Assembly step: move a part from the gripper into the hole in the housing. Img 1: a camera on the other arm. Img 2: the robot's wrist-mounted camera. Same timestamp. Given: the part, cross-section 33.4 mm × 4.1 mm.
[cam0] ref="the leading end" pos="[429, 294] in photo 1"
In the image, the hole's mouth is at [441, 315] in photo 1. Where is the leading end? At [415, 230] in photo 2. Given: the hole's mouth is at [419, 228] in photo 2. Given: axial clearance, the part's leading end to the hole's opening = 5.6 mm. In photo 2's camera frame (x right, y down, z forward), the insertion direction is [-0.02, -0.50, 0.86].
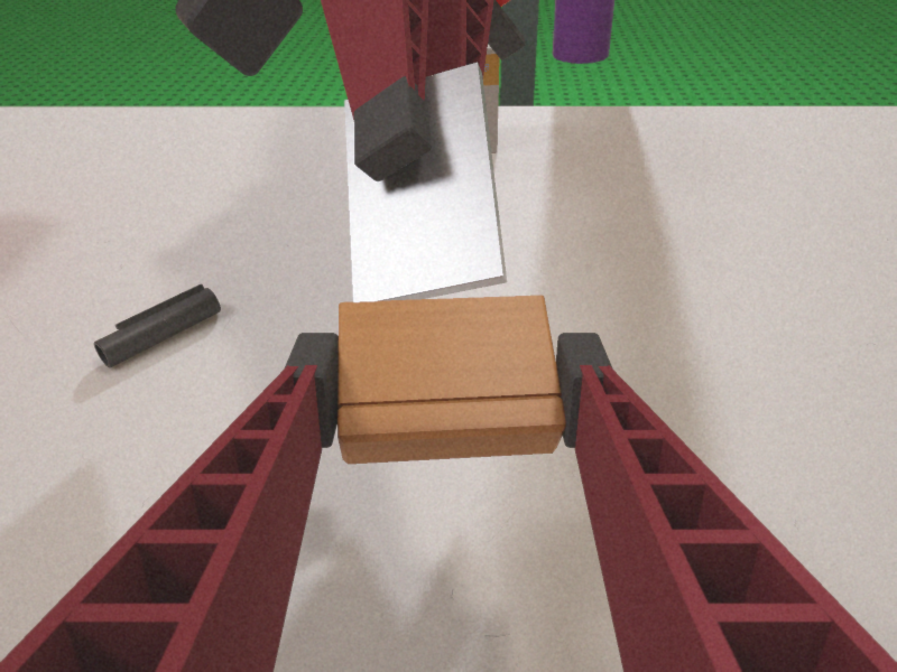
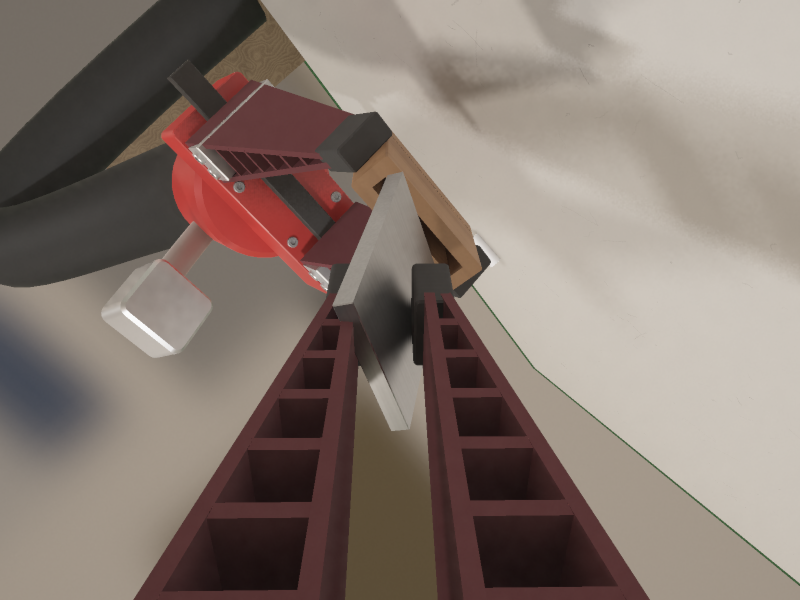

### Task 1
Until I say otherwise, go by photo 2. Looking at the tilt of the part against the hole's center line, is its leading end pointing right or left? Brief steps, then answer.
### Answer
Leading end at [415, 230]
50 mm back along its center line: [376, 360]
If it were straight, that would be at [425, 337]
The difference has a component of 51.1 px left
At about 5.16 px/mm, that's 51.1 / 5.16 = 9.9 mm
Its rear end leans asin(9.9 / 50) = 11° that way, so its leading end points right
Answer: right

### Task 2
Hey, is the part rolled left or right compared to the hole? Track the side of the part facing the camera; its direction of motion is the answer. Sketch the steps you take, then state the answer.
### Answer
Across its leading end, its midline runs from [408, 232] to [422, 229]
Matched to the hole, that would run from [409, 234] to [421, 226]
So it's rolled about 21° right
Answer: right

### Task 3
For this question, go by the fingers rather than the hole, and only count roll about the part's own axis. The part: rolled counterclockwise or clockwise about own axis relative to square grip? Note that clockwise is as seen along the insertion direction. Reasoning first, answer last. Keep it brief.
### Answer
Across its leading end, its midline runs from [408, 232] to [422, 229]
Square in the fingers, that would run from [407, 230] to [423, 231]
So it's rolled about 19° counterclockwise
Answer: counterclockwise

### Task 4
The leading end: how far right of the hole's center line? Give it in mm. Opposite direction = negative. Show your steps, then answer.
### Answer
Leading end at [415, 230], hole at [419, 228]
Gap along the axis ≈ 5.6 mm
Pushed straight in, it lands at [414, 222]
Its miss has a component of 3.8 px left
Scale that way ≈ 3.73 px/mm
Offset = 3.8 / 3.73 = 1.0 mm
Answer: -1.0

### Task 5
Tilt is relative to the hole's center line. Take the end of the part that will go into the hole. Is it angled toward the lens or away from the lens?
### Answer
Toward the lens

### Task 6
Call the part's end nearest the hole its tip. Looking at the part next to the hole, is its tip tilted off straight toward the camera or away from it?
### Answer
Its tip is tilted off toward the camera.

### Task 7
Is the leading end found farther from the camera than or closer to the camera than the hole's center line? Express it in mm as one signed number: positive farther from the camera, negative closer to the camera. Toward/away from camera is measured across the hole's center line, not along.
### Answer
-2.0

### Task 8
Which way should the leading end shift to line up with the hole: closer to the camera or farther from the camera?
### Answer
farther
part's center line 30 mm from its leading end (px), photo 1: [419, 172]
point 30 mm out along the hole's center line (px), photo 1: [432, 207]
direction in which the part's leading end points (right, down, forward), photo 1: [0.08, 0.95, -0.31]
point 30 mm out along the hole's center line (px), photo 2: [424, 282]
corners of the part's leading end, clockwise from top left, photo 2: [387, 174], [403, 171], [440, 281], [426, 283]
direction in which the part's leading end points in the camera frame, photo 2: [0.17, -0.60, 0.78]
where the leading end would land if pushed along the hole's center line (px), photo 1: [430, 316]

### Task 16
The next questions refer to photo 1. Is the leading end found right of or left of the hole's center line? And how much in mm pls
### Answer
left, 2.3 mm

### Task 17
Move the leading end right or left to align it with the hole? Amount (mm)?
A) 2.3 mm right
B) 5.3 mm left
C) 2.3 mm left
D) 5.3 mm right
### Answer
A
